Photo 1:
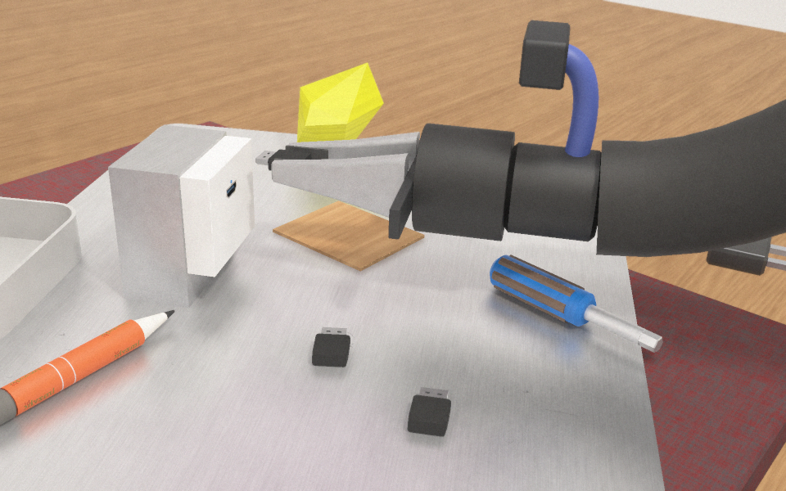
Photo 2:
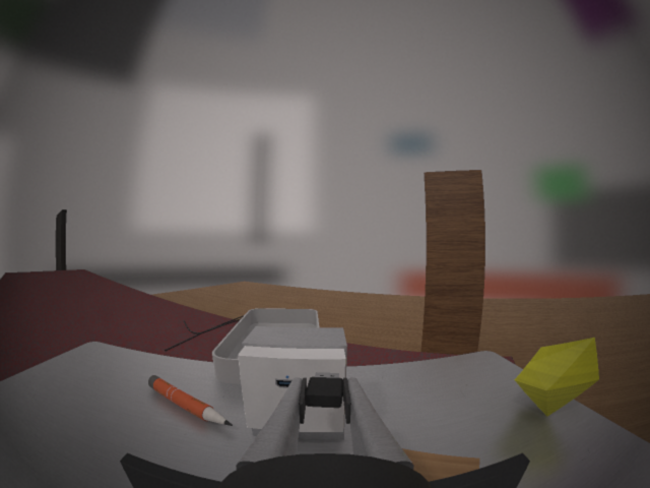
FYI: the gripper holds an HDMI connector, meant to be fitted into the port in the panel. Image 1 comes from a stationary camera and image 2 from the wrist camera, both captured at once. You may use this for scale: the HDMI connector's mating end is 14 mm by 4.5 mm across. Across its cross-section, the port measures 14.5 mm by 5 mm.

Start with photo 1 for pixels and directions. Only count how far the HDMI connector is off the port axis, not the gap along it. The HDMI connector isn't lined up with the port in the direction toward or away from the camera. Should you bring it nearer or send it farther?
Nearer
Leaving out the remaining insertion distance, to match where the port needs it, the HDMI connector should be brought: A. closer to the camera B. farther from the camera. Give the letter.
A
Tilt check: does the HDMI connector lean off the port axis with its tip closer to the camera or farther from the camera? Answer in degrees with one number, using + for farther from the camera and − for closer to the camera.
5
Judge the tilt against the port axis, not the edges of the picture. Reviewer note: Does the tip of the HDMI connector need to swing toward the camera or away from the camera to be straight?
The tip needs to swing 5° toward the camera.
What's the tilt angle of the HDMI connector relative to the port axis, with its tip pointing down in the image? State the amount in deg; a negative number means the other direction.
-1
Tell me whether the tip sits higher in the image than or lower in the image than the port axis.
Higher
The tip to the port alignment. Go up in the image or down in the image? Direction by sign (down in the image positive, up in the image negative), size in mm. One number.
21.0
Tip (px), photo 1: (260, 157)
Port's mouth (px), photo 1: (231, 189)
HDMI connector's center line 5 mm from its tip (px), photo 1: (267, 158)
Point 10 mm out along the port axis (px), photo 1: (247, 191)
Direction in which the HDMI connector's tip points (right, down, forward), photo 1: [-0.96, -0.15, 0.23]
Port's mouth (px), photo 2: (287, 383)
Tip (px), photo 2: (327, 375)
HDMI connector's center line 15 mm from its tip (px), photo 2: (325, 387)
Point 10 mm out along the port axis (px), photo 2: (285, 391)
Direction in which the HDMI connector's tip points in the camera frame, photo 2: [0.08, 0.01, 1.00]
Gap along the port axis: 9.2 mm
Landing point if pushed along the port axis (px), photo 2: (327, 369)
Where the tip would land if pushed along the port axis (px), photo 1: (245, 156)
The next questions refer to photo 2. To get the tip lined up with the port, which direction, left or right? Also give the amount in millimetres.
23.8 mm left
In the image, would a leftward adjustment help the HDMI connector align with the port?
Yes
